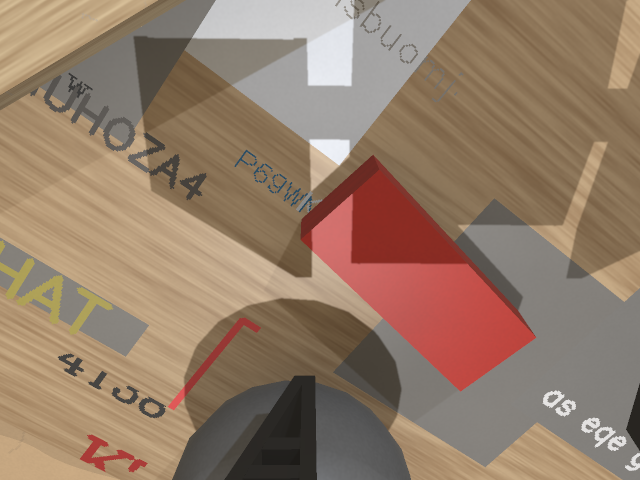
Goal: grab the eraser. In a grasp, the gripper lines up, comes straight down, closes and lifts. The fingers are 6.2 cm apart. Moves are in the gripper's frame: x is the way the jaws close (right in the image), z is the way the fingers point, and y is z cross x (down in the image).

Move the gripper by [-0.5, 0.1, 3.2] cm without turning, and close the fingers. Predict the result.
It's held firmly, and lifts cleanly.

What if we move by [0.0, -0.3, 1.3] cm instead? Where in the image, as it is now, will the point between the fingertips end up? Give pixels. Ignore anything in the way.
[462, 352]

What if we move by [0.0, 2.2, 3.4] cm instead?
[429, 384]

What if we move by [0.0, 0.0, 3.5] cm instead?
[437, 311]
